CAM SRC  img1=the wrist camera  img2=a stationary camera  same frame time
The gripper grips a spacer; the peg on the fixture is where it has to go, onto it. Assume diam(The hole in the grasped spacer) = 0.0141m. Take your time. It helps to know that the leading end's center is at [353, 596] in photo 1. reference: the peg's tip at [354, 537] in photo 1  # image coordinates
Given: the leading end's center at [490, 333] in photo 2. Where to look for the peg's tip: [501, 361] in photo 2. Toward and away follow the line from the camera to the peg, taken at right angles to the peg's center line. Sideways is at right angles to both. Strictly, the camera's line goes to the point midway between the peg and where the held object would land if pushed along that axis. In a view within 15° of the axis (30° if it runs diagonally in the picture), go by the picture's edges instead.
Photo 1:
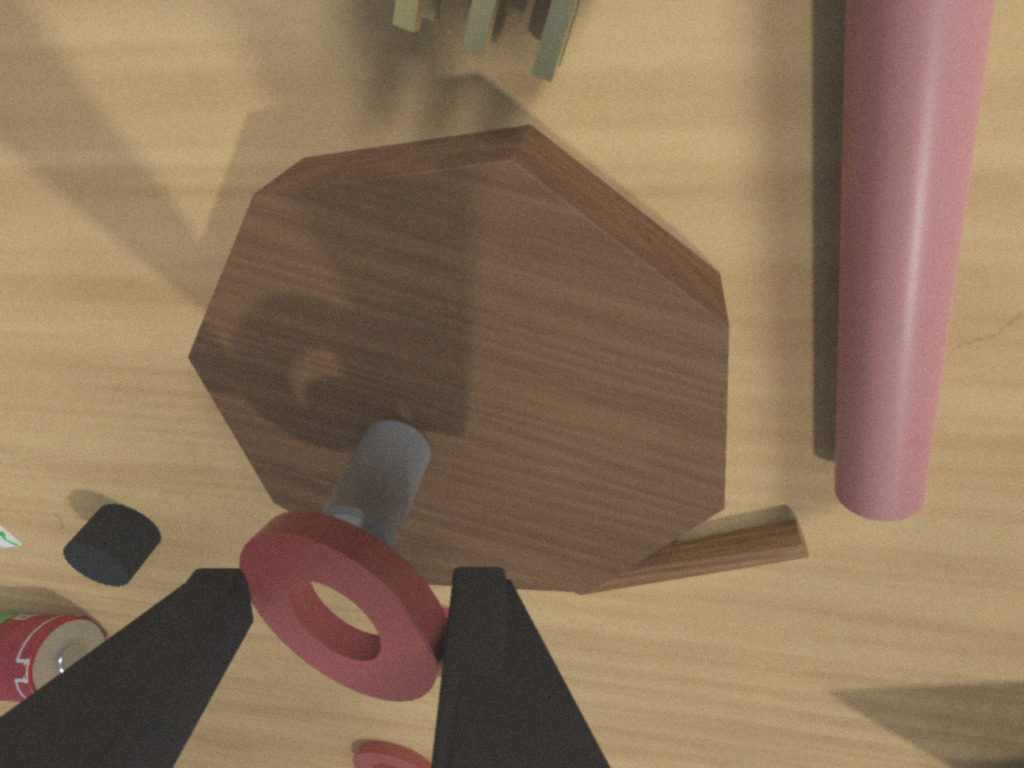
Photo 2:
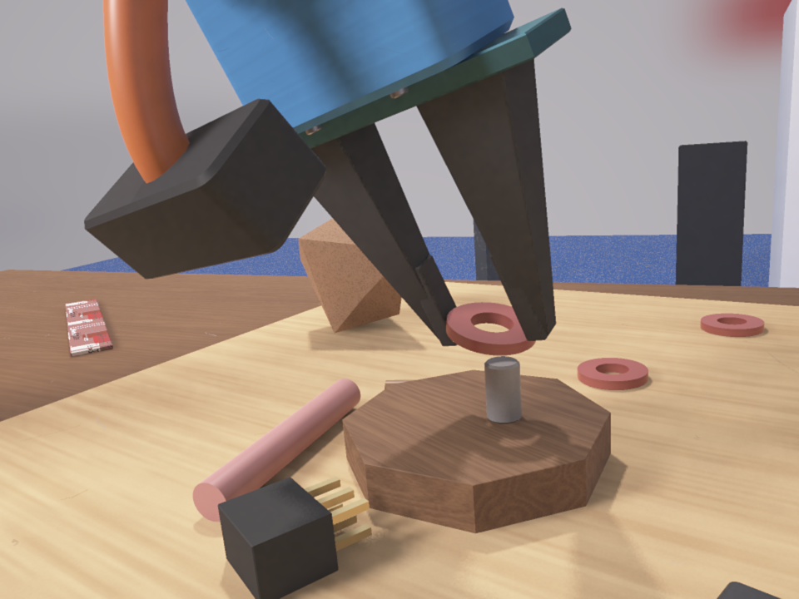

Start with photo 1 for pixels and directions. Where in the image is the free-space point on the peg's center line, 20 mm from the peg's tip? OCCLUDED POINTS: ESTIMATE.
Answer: [291, 671]
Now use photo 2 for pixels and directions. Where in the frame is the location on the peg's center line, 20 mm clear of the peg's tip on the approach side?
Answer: [499, 302]
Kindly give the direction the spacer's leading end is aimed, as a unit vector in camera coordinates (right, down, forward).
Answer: [-0.04, 0.90, 0.43]
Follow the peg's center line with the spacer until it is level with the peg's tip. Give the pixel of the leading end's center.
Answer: [492, 359]
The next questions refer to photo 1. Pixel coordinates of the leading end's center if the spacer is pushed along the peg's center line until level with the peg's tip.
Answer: [377, 540]
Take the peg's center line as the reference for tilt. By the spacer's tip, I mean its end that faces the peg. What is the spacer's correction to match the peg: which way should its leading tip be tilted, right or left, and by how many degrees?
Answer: Left, 14 degrees
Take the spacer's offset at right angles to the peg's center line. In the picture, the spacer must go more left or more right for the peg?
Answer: More left
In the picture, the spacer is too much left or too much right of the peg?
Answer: Too much right
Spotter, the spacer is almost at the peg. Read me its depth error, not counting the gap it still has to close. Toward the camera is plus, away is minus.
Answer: +2 mm
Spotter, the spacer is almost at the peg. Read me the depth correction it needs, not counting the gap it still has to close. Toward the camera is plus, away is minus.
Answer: -2 mm
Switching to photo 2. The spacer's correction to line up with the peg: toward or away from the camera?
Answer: Toward
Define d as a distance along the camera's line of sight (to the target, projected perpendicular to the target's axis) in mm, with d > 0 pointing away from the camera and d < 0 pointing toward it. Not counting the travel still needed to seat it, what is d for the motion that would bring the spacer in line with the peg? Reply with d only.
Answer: -2
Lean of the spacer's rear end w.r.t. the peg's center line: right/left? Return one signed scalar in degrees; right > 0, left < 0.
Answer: +8
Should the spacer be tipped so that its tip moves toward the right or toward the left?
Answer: Its tip should move toward the right.
